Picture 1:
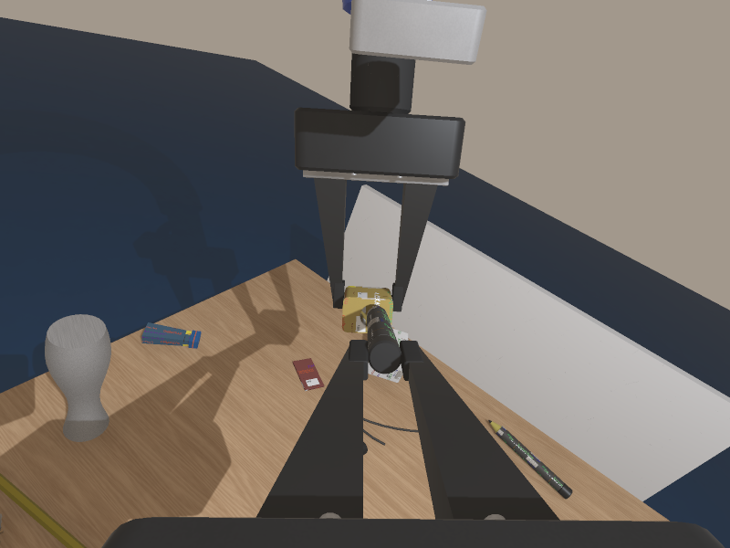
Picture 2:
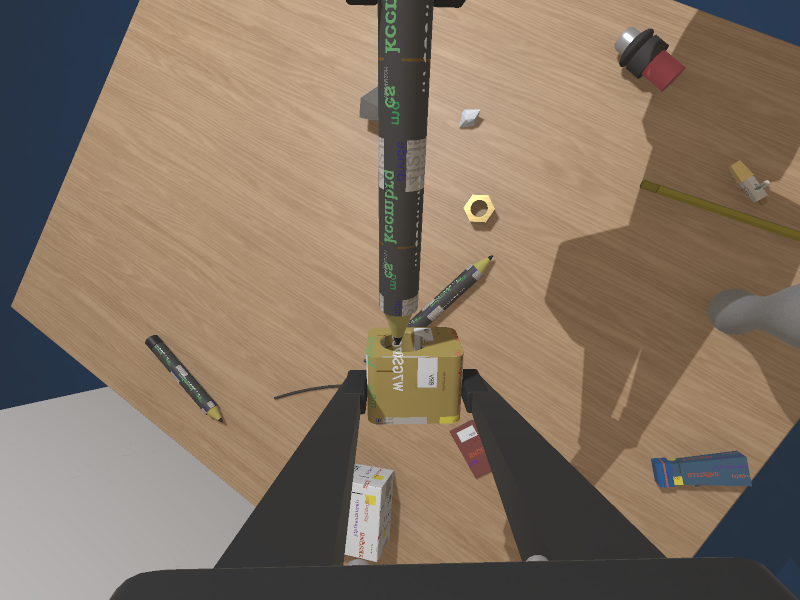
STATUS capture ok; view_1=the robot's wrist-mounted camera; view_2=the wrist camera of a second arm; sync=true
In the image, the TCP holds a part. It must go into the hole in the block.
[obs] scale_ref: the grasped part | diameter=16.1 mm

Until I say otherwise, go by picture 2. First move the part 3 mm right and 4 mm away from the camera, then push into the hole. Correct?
No. Swing the part's tail end 11° away from the camera, pivoting on its leading end. Then make that move, and guide it straight in.

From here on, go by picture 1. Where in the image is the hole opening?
(372, 316)

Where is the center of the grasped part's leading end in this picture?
(376, 312)

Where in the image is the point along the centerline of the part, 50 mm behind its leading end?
(378, 323)

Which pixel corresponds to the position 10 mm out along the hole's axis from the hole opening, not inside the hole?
(372, 320)

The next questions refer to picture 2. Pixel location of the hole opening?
(404, 341)

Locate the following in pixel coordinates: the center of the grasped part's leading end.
(397, 343)

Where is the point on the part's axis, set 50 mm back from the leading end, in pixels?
(400, 237)

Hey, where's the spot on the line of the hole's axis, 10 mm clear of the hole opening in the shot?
(404, 320)

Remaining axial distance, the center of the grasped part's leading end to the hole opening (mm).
0 mm

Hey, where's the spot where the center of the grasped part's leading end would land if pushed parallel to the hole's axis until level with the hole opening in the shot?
(397, 344)

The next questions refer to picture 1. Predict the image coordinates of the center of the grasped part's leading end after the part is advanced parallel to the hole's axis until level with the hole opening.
(376, 312)
